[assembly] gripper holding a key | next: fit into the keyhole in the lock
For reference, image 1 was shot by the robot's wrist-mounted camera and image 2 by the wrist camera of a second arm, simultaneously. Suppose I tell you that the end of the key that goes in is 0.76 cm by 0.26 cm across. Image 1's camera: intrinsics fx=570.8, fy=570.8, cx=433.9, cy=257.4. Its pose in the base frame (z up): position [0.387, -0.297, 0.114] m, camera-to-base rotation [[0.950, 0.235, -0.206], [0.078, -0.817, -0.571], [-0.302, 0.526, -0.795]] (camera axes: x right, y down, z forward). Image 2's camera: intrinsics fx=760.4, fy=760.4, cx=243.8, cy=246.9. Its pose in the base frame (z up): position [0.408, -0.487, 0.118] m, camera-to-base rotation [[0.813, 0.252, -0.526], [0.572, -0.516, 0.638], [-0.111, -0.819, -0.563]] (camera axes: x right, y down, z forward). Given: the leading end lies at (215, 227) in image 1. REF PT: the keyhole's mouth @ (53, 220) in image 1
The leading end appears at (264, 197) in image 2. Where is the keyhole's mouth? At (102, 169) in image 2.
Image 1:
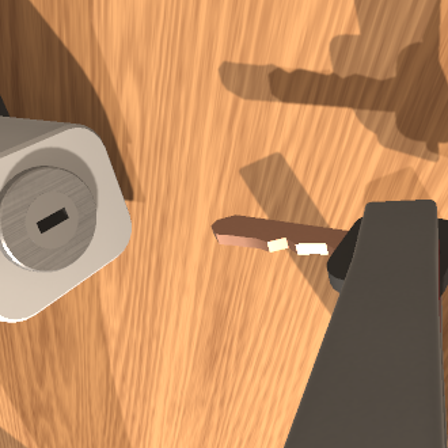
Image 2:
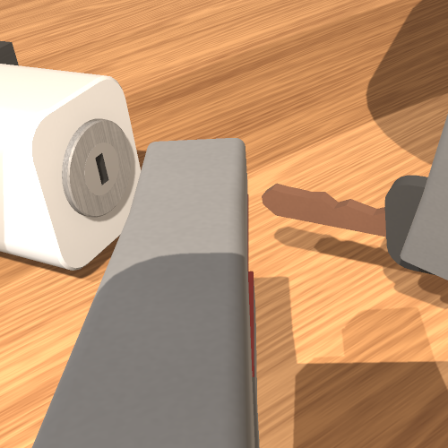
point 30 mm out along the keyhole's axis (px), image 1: (157, 237)
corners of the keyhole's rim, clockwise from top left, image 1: (35, 222), (64, 206), (69, 217), (41, 234)
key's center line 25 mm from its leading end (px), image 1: (320, 243)
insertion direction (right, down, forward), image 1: [-0.95, -0.14, 0.27]
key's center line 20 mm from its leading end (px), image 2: (344, 211)
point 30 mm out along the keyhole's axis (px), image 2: (201, 187)
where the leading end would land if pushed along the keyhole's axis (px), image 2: (111, 168)
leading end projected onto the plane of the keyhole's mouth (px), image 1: (53, 203)

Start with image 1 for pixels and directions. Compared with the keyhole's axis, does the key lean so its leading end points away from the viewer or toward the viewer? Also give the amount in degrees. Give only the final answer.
0 degrees

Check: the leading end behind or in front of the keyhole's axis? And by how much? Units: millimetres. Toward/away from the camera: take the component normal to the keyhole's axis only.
in front, 0.6 mm

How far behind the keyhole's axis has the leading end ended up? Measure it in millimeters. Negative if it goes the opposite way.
-0.6

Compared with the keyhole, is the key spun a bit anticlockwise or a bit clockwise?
anticlockwise

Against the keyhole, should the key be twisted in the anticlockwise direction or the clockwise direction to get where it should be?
clockwise

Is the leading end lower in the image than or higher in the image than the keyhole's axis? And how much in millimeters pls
higher, 3.9 mm

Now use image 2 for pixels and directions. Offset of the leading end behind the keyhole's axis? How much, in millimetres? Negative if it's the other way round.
3.9
